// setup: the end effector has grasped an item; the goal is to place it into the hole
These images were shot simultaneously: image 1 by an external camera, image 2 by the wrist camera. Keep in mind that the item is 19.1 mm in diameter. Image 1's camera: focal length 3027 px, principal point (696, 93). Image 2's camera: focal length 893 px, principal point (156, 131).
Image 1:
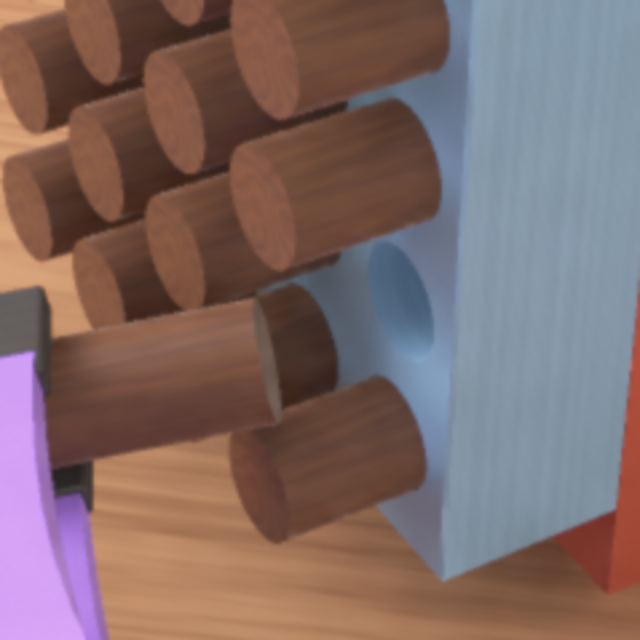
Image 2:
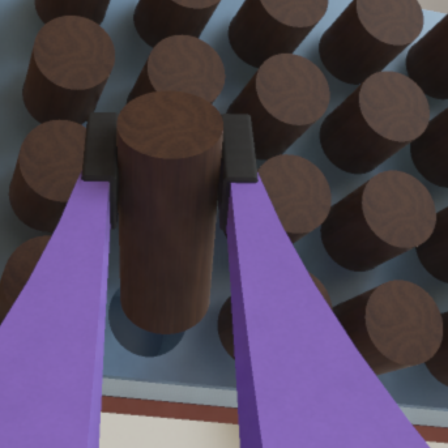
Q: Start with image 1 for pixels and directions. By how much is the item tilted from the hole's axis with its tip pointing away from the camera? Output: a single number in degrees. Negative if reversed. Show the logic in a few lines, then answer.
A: If it were straight, the item would be seen about 68° from end-on
It's seen about 97° from end-on
Its tail end leans 97 - 68 = 29° further from the camera, so its tip points nearer to the camera
Final answer: -29

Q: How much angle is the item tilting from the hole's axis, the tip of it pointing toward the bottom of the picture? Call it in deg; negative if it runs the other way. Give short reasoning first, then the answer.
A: Tip at (267, 360)
30 mm back along its center line: (68, 400)
If it were straight, that would be at (83, 427)
The difference has a component of 30.8 px toward the top of the picture
At about 6.82 px/mm, that's 30.8 / 6.82 = 4.5 mm
Its tail end leans asin(4.5 / 30) = 9° that way, so its tip points toward the bottom of the picture
Final answer: 9

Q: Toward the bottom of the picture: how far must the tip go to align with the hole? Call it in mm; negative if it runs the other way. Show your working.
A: Tip at (267, 360), hole at (400, 300)
Gap along the axis ≈ 23.5 mm
Pushed straight in, it lands at (402, 312)
Its miss has a component of 11.3 px toward the bottom of the picture
Scale that way ≈ 6.52 px/mm
Offset = 11.3 / 6.52 = 1.7 mm
Final answer: -1.7

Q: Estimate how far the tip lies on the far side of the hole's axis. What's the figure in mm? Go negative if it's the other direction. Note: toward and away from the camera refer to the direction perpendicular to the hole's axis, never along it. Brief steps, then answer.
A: Image 1: tip at (267, 360), hole at (400, 300)
Image 2: tip at (164, 297), hole at (148, 315)
Let g be the gap along the axis, d the offset away from image 1's camera, and s the offset downward in image 1
s ≈ 1.7 mm
In image 1 it looks 21.6 mm out along the axis: 0.91 g + 0.42 d = 21.6
In image 2 it looks -0.7 mm across the axis (down is positive): -1.0 d + 0.01 s = -0.7
Solving: g = 23.4 mm, d = 0.7 mm
Final answer: 0.7
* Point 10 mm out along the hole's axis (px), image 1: (343, 321)
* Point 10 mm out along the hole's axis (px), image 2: (158, 307)
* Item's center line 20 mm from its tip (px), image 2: (166, 233)
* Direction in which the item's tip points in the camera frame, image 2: [-0.01, 0.76, 0.64]
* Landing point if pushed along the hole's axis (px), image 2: (140, 317)

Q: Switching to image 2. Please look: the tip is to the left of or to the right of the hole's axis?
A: Left

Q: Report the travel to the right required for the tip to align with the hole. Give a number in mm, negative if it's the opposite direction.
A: 1.8

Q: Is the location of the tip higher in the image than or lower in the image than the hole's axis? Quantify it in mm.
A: Lower, 0.5 mm

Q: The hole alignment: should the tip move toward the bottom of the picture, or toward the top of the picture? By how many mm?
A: Up, 0.5 mm

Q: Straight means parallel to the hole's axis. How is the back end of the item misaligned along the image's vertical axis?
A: Tilted up

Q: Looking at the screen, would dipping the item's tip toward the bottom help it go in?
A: No
